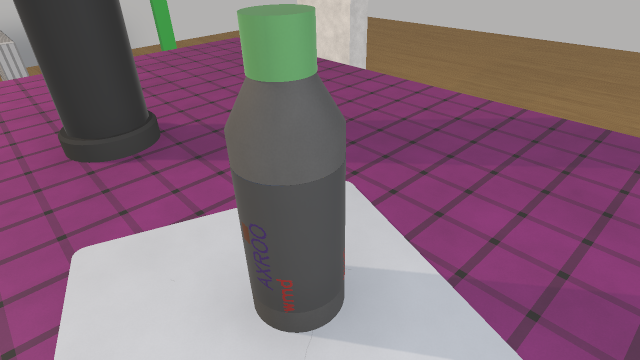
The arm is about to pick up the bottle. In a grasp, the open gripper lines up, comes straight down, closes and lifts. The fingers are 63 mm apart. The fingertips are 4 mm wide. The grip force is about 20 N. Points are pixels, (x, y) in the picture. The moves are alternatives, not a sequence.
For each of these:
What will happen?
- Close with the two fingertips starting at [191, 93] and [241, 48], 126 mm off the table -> The fingers miss it, and close on air.
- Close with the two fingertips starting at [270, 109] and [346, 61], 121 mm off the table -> It slips out as the fingers close.
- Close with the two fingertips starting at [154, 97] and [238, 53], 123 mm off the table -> The fingers miss it, and close on air.
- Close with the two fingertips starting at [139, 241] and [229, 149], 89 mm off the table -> A finger hits the bottle on the way in.
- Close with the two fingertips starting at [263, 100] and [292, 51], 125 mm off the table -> It's held firmly, and lifts cleanly.
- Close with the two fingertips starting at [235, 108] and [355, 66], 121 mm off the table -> It slips out as the fingers close.
